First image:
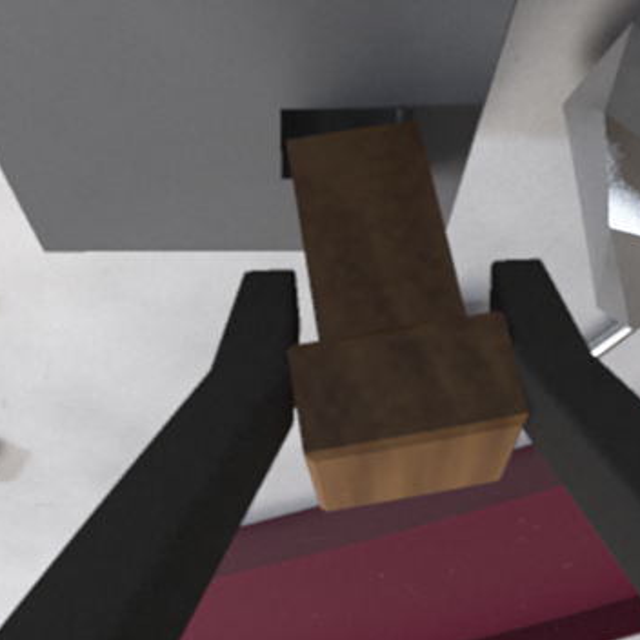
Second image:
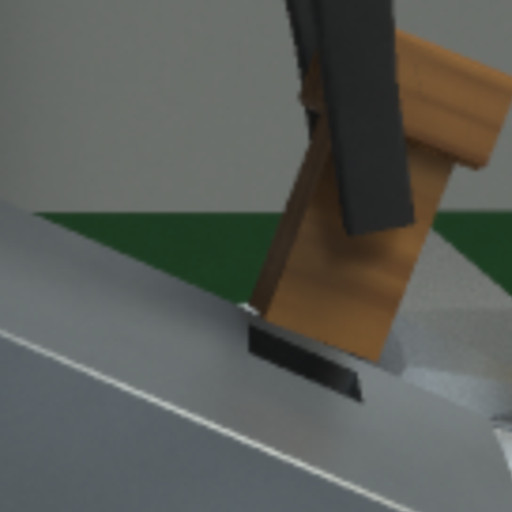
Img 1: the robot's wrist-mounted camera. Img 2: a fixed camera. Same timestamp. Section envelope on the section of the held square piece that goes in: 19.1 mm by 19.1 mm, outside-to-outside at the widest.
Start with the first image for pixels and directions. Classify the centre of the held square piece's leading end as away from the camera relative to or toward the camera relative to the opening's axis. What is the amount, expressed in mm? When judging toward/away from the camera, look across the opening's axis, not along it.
Toward, 0.8 mm
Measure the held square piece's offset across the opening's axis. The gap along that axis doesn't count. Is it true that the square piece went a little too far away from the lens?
No
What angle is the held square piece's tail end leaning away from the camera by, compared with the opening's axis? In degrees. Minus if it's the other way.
-3
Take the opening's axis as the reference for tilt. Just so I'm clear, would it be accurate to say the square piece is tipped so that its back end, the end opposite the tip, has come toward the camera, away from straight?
Yes
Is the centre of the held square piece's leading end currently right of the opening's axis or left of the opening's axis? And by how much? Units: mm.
Right, 1.6 mm
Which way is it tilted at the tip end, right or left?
left
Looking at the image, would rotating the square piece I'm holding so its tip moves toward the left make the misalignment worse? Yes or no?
Yes
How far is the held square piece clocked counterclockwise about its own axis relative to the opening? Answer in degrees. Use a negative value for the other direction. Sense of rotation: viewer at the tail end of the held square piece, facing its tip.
5
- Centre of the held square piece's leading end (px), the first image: (354, 167)
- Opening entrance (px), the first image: (343, 146)
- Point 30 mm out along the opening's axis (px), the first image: (347, 324)
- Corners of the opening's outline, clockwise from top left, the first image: (279, 108), (414, 110), (400, 180), (281, 179)
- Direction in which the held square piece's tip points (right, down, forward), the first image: [-0.17, -0.89, 0.43]
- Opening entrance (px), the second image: (304, 362)
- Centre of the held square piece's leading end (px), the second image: (310, 333)
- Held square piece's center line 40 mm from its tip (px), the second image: (402, 95)
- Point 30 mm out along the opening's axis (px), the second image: (385, 192)
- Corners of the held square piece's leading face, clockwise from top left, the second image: (247, 304), (354, 344), (377, 362), (264, 320)
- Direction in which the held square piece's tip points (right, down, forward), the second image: [-0.36, 0.93, 0.12]
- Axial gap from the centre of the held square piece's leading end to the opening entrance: 4.5 mm
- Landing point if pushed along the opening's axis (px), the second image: (299, 358)
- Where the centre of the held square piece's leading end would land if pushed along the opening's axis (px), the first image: (354, 143)
